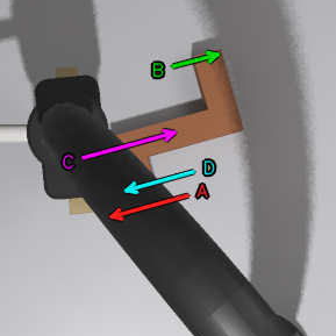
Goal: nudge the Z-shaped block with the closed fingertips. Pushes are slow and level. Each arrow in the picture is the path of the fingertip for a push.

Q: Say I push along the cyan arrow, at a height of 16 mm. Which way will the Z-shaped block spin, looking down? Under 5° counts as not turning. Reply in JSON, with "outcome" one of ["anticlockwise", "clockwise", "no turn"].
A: {"outcome": "clockwise"}

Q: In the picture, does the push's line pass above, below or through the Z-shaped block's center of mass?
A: Below it

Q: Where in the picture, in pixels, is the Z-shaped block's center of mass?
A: (176, 133)
